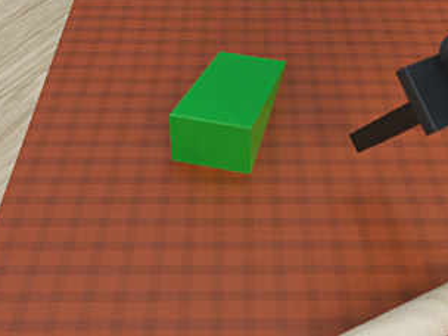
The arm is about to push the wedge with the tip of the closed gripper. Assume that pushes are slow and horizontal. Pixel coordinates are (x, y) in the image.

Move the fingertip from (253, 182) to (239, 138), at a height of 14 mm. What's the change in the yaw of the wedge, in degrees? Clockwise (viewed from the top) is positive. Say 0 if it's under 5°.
0
